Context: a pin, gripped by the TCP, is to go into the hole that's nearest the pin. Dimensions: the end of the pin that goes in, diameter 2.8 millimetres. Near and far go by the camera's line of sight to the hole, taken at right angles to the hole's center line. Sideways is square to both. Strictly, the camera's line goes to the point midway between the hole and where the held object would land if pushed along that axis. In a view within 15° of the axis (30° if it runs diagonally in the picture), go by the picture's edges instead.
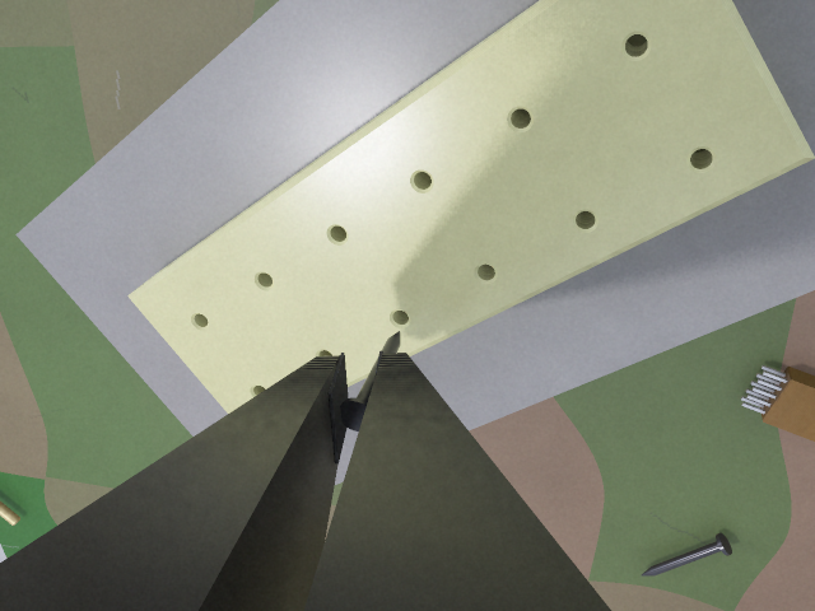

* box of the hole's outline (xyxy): [391, 311, 407, 326]
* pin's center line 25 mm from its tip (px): (360, 407)
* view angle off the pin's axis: 35 deg
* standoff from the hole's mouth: 1 mm
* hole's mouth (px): (399, 318)
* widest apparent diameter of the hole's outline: 17 px
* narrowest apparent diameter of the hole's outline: 14 px
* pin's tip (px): (399, 332)
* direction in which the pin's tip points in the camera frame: [0.25, -0.48, 0.84]
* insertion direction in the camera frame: [0.28, -0.47, 0.84]

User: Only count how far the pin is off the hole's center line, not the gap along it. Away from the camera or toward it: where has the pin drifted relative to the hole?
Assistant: Away from it

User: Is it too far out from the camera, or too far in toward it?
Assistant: Too far out from the camera, 2 mm.
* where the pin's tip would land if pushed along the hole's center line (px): (401, 328)
